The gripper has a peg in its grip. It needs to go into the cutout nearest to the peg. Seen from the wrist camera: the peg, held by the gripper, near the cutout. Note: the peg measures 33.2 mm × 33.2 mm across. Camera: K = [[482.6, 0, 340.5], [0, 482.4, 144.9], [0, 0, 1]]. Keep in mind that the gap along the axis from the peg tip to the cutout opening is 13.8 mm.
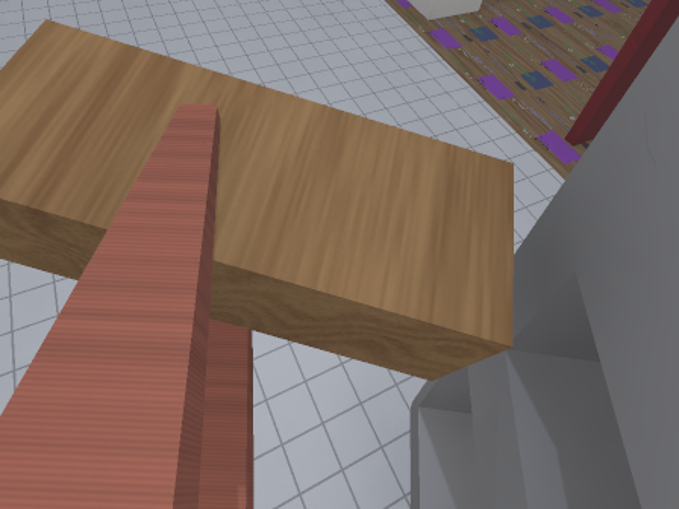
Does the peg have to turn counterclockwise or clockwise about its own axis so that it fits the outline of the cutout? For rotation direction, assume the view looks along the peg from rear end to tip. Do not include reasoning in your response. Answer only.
Counterclockwise
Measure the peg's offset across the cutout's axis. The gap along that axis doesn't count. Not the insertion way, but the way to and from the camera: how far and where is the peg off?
5 mm too far from the camera
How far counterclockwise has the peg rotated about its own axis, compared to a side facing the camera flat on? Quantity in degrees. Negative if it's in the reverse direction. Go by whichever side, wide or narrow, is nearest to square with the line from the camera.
25
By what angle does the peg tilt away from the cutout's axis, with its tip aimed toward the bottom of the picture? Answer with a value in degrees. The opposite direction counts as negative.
8
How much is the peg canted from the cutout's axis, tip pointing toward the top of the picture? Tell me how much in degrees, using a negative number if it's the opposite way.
-8
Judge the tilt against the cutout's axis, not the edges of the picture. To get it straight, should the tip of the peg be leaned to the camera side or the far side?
Lean it 5° to the camera side.
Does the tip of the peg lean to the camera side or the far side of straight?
It leans to the far side, by 5°.
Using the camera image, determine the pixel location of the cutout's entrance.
(554, 409)
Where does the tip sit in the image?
(471, 276)
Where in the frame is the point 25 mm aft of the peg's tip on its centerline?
(347, 240)
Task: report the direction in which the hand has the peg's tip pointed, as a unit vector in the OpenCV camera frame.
[0.96, 0.29, 0.05]
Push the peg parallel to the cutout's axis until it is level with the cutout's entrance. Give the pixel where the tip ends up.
(540, 286)
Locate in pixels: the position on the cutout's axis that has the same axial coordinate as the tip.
(474, 398)
